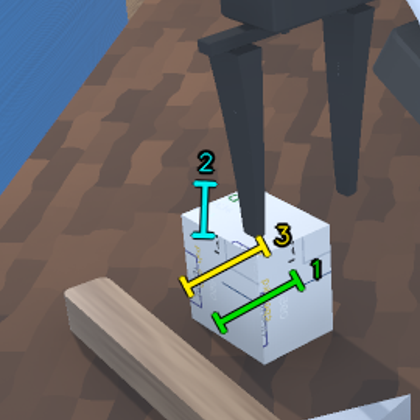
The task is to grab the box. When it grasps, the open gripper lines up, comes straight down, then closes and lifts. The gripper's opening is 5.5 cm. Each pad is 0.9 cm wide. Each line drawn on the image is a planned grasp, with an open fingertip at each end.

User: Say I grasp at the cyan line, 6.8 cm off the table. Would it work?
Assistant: No.
